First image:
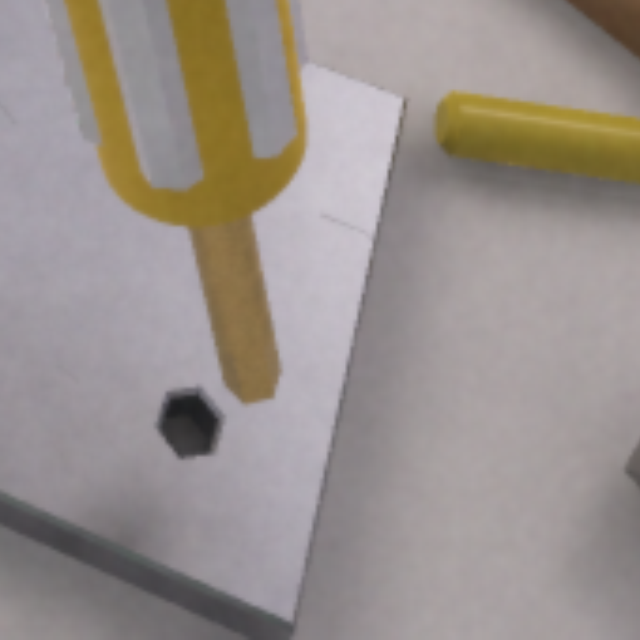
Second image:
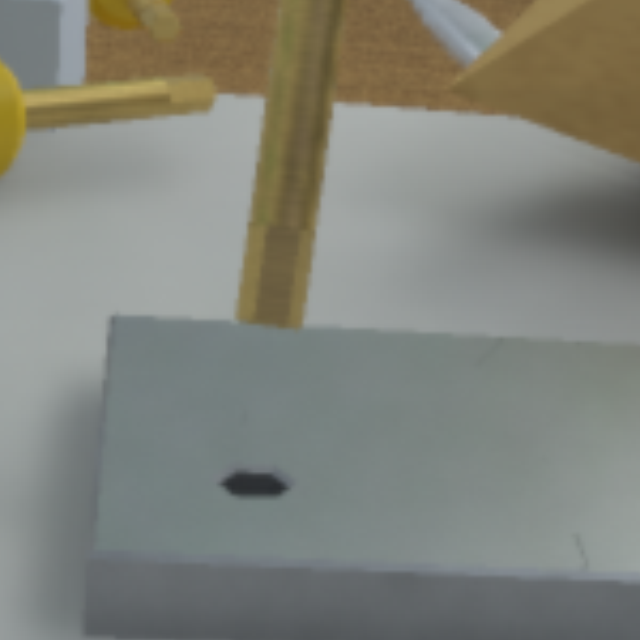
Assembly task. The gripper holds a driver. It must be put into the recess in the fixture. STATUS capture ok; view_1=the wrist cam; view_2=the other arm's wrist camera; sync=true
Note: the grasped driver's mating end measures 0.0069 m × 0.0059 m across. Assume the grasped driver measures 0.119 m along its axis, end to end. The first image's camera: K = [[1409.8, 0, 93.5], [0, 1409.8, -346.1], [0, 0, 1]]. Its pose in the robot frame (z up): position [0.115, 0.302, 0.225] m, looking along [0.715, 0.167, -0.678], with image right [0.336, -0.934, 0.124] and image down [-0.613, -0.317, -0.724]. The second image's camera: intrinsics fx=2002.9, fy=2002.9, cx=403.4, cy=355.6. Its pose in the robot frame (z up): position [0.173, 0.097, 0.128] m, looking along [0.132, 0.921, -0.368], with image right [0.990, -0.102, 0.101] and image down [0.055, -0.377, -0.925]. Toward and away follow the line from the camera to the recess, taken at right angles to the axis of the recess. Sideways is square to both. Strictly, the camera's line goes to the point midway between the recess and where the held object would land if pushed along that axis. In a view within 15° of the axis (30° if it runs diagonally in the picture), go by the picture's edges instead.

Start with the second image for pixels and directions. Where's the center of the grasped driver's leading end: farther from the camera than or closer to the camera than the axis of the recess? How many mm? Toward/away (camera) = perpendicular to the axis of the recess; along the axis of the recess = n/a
4.2 mm closer
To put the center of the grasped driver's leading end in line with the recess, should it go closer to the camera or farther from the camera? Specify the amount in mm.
4.2 mm farther
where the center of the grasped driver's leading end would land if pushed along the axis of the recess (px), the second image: (254, 497)
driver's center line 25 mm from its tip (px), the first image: (225, 246)
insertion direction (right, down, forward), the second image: [-0.10, 0.92, 0.37]
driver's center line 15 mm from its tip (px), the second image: (289, 178)
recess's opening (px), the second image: (254, 480)
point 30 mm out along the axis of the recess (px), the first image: (236, 326)
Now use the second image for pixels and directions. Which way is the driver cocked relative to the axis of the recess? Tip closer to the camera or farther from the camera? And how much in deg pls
20.5° closer
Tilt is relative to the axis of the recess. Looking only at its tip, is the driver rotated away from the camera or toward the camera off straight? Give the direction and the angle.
Toward the camera, 20.5°
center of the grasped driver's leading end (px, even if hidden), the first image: (253, 379)
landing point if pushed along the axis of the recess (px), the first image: (222, 436)
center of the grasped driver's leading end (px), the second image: (268, 325)
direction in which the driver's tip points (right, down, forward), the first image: [0.18, 0.84, 0.52]
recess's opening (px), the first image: (190, 421)
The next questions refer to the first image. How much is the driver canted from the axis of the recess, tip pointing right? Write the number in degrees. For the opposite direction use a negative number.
+20.7
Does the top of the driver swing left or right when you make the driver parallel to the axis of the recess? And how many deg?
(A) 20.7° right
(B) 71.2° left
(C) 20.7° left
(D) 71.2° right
A
